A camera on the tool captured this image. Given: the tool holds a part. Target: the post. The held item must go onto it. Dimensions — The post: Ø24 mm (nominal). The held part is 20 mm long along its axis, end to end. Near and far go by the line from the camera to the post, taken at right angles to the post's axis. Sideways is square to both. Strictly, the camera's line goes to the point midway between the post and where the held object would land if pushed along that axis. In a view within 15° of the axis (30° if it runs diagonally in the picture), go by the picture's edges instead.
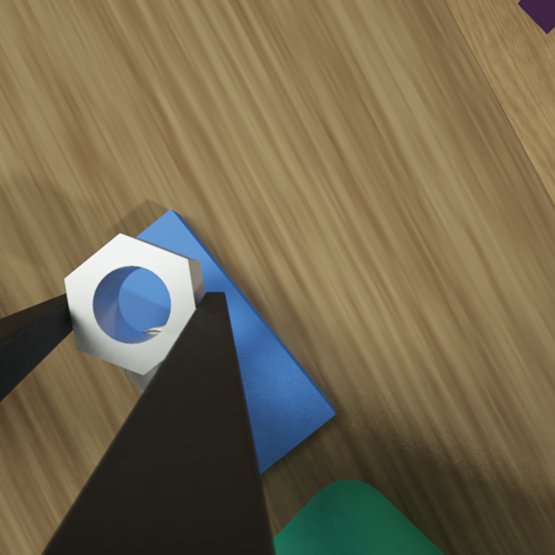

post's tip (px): [154, 362]
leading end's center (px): [152, 299]
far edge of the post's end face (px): [126, 372]
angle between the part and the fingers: 16°
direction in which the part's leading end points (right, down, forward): [0.00, -0.02, 1.00]
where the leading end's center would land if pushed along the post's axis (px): [153, 299]
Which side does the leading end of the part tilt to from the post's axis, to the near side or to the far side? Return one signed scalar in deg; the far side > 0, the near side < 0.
1
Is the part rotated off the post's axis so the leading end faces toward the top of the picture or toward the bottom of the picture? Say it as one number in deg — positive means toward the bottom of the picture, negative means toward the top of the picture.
-2
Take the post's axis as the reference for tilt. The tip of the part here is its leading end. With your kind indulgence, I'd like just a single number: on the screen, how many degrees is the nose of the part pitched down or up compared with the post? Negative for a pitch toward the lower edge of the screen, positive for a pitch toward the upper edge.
+2°
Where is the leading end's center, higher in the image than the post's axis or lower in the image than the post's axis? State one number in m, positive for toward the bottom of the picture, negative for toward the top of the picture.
-0.0213
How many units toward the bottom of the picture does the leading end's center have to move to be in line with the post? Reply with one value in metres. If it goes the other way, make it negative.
0.0213
